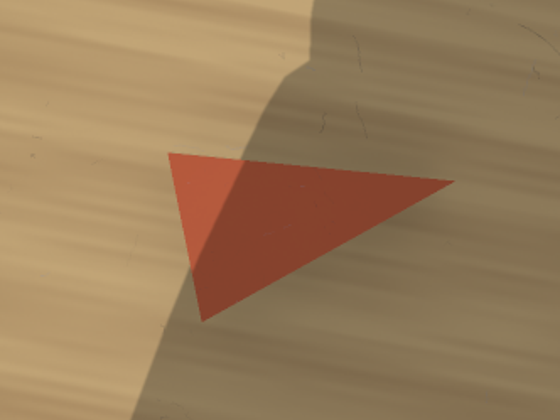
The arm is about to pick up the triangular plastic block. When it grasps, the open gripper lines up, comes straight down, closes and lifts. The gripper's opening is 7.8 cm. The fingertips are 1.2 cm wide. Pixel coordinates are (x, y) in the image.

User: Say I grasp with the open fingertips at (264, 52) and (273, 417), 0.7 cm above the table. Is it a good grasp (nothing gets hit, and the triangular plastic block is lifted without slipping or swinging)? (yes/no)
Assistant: yes
